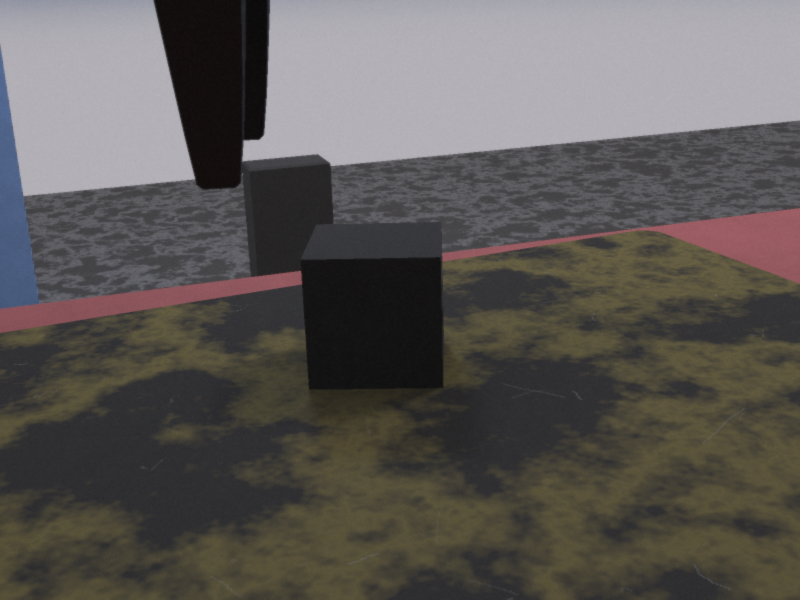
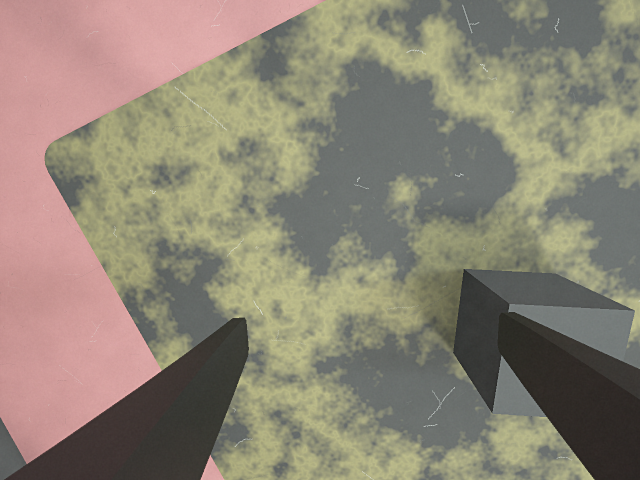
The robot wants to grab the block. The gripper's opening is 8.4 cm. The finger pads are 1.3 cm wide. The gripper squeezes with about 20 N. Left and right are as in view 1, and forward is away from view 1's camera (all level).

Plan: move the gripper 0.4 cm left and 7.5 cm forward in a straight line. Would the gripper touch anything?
No.
